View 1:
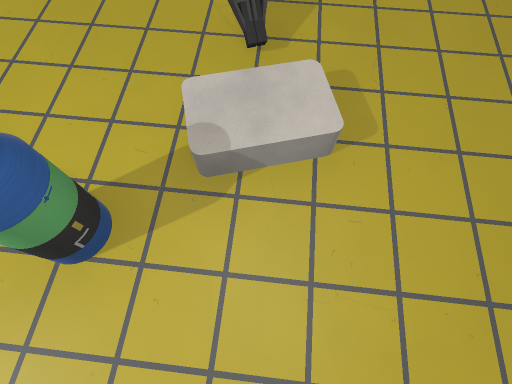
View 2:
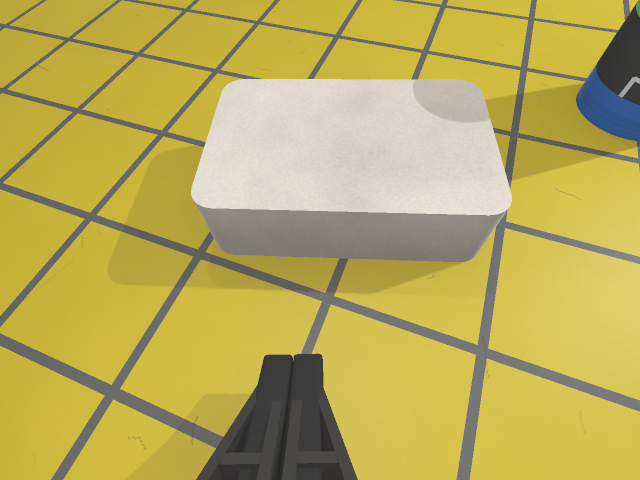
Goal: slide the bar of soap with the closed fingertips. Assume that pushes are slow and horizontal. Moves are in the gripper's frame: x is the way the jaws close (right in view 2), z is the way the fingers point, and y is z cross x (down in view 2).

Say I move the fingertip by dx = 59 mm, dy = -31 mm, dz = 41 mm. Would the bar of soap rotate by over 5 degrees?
Yes.
